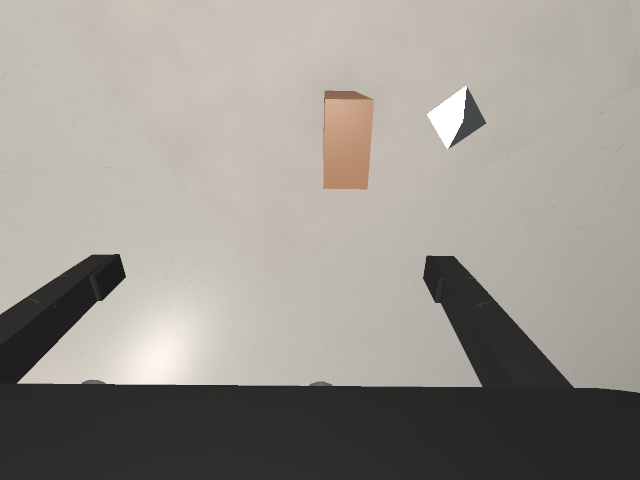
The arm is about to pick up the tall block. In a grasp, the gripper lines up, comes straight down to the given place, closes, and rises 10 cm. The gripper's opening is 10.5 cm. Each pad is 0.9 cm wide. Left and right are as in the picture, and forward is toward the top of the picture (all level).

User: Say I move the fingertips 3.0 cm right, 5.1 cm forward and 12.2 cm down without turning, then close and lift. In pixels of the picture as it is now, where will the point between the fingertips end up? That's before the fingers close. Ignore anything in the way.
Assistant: [344, 93]

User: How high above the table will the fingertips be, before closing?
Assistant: 9.4 cm

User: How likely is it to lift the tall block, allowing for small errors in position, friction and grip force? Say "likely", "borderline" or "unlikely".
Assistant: borderline

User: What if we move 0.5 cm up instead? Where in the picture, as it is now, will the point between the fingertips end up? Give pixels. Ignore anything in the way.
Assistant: [271, 273]

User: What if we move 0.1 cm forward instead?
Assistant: [273, 263]
